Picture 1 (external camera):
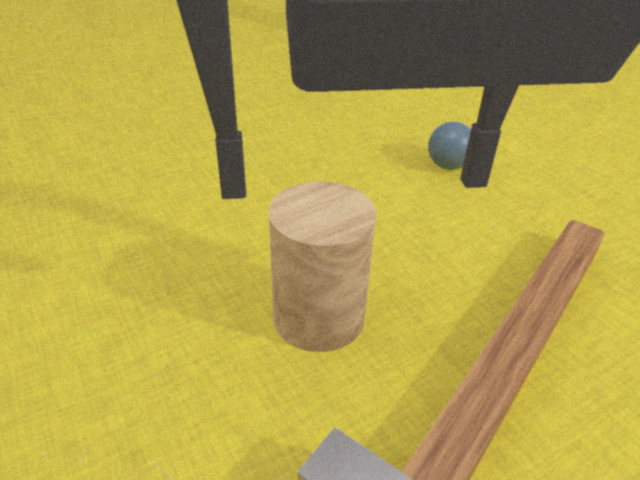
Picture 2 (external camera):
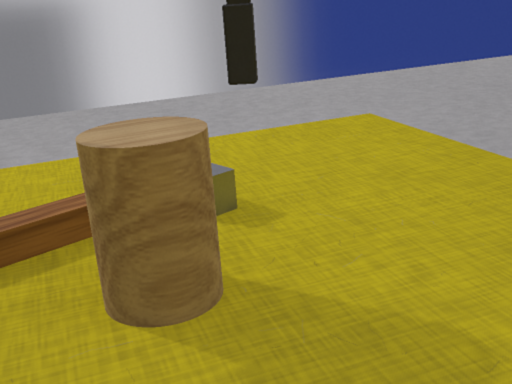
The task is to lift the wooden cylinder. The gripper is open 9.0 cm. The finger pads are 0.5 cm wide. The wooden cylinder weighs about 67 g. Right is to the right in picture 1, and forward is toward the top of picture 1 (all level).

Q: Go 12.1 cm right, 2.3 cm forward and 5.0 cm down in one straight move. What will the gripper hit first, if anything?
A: The wooden cylinder
